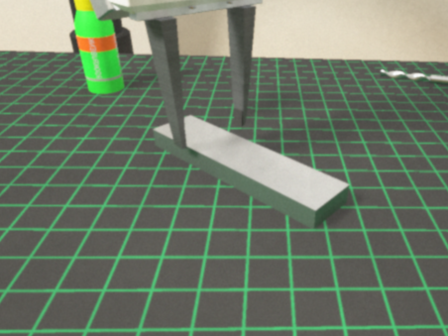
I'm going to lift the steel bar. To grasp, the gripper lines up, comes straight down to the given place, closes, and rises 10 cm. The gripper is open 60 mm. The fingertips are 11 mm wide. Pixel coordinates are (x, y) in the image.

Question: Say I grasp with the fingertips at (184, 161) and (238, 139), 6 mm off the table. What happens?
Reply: It swings in the fingers, since they grip too far from its center of mass.
